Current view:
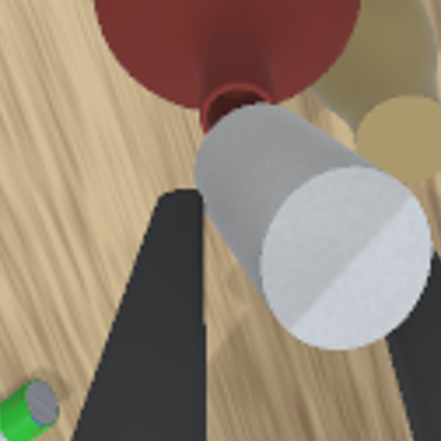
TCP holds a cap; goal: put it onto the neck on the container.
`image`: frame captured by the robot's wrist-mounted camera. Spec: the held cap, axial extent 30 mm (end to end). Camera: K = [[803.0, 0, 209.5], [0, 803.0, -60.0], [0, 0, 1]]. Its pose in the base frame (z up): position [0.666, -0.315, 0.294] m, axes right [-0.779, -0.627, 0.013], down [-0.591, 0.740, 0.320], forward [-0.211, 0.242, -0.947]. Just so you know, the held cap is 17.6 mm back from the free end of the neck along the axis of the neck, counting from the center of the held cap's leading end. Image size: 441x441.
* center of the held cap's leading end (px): [259, 170]
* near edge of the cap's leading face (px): [247, 105]
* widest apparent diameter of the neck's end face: 79 px
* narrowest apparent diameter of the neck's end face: 69 px
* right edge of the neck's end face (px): [278, 114]
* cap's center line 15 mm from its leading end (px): [297, 207]
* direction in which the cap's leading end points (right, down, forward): [-0.24, -0.01, 0.97]
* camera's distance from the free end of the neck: 12.8 cm
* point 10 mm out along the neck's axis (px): [242, 154]
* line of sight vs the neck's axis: 31.3 degrees
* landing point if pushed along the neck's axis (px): [251, 103]
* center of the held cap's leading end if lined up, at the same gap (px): [245, 186]

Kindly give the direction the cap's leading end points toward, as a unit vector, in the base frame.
[-0.01, 0.37, -0.93]

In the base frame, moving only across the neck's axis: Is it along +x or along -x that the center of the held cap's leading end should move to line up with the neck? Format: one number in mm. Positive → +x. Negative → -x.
-0.2

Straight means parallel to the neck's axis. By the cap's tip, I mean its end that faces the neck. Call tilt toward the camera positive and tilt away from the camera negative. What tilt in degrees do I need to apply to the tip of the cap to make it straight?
+16.4°

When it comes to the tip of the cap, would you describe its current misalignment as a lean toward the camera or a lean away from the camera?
Away

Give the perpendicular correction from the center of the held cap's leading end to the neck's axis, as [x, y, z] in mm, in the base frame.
[-0.2, 3.2, 0.0]

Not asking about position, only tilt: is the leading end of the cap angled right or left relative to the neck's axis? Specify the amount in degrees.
14.7 degrees left

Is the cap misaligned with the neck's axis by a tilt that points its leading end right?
no

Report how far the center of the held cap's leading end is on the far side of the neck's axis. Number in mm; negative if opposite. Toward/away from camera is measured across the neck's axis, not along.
-2.4
